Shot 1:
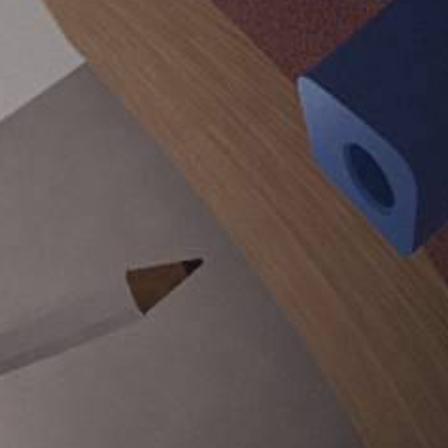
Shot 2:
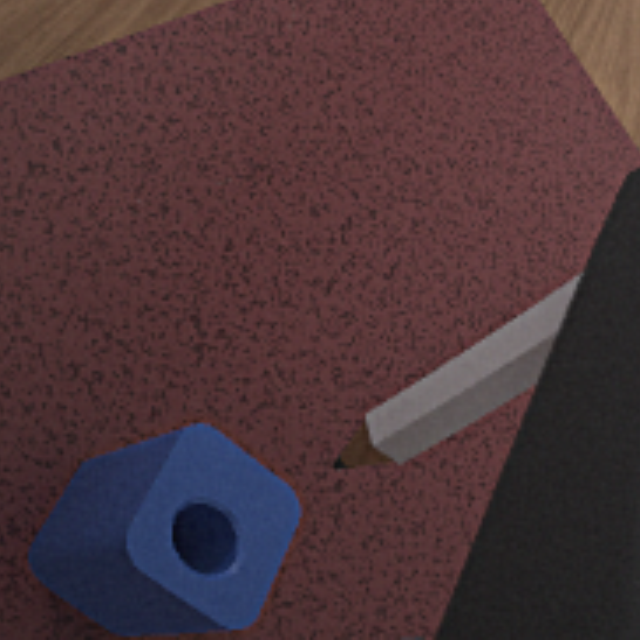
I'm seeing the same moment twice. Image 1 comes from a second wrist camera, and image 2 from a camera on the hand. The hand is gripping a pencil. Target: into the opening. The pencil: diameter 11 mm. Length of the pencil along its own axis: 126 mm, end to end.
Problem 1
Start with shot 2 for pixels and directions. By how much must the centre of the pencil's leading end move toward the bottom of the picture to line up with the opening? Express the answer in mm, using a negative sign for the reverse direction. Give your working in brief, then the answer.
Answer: Leading end at (334, 467), opening at (208, 538)
Gap along the axis ≈ 35.4 mm
Pushed straight in, it lands at (220, 497)
Its miss has a component of 37.6 px toward the top of the picture
Scale that way ≈ 5.3 px/mm
Offset = 37.6 / 5.3 = 7.1 mm
Final answer: 7.1
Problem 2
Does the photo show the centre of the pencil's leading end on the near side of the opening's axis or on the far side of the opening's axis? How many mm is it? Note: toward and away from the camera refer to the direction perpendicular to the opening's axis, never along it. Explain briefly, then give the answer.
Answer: Shot 2: leading end at (334, 467), opening at (208, 538)
Shot 1: leading end at (202, 260), opening at (368, 179)
Let g be the gap along the axis, d the offset away from shot 2's camera, and s the offset downward in shot 2
s ≈ -7.1 mm
In shot 2 it looks 23.5 mm out along the axis: 0.54 g + 0.84 d + 0.03 s = 23.5
In shot 1 it looks 34.9 mm out along the axis: 0.93 g - 0.08 d - 0.37 s = 34.9
Solving: g = 35.2 mm, d = 5.6 mm
Final answer: Far side, 5.6 mm
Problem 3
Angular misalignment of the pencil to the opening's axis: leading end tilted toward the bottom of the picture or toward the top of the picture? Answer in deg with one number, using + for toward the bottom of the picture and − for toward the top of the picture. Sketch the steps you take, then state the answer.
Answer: Leading end at (334, 467)
30 mm back along its center line: (458, 393)
If it were straight, that would be at (459, 428)
The difference has a component of 34.5 px toward the top of the picture
At about 6.57 px/mm, that's 34.5 / 6.57 = 5.3 mm
Its back end leans asin(5.3 / 30) = 10° that way, so its leading end points toward the bottom of the picture
Final answer: 10
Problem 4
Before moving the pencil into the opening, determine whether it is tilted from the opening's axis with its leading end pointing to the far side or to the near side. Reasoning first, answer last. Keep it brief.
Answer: Leading end at (334, 467)
30 mm back along its center line: (458, 393)
If it were straight, that would be at (459, 428)
The difference has a component of 14.1 px to the far side
At about 4.61 px/mm, that's 14.1 / 4.61 = 3.1 mm
Its back end leans asin(3.1 / 30) = 6° that way, so its leading end points to the near side
Final answer: Near side
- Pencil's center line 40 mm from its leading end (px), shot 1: (27, 338)
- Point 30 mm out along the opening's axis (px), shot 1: (246, 273)
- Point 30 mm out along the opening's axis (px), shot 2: (303, 518)
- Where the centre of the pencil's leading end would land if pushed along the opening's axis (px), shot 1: (340, 157)
